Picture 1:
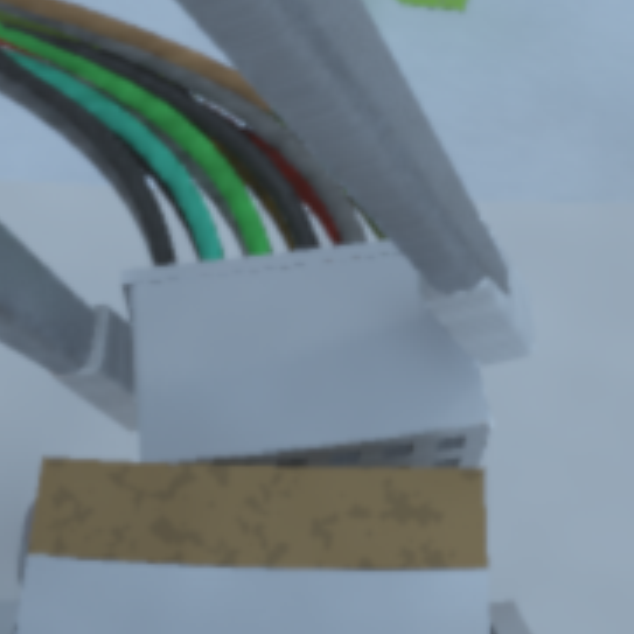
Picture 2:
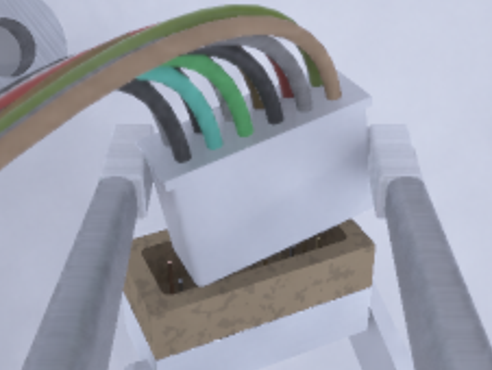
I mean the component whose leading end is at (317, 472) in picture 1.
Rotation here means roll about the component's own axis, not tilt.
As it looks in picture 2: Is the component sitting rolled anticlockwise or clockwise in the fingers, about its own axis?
Anticlockwise

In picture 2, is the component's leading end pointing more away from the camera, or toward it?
Away

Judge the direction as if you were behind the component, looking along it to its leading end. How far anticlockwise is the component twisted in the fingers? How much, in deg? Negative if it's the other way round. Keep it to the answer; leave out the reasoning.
26

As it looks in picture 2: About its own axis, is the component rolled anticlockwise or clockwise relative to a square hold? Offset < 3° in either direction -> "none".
Anticlockwise
